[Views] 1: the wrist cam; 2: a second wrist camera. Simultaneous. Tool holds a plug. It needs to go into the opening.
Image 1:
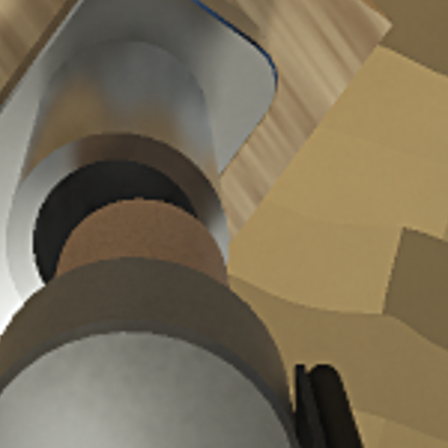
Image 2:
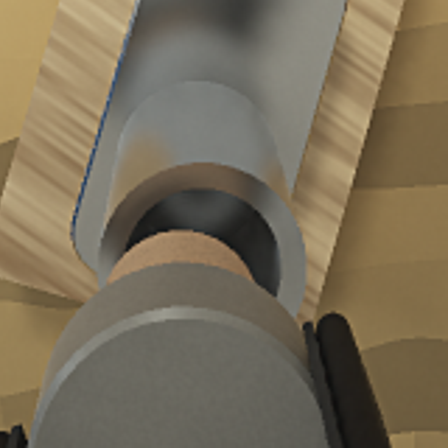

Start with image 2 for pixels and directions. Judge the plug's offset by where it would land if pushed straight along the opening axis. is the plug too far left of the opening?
yes

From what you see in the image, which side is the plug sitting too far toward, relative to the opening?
The left

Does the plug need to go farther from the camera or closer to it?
Closer to the camera, by 1.8 mm.

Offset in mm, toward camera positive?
-1.8 mm

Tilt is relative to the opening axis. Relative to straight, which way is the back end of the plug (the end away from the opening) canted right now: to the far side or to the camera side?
Camera side

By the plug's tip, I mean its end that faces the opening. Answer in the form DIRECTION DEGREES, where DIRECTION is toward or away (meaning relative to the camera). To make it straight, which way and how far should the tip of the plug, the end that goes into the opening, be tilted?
toward 3

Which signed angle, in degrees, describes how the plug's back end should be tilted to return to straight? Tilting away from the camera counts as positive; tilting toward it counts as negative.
+3°
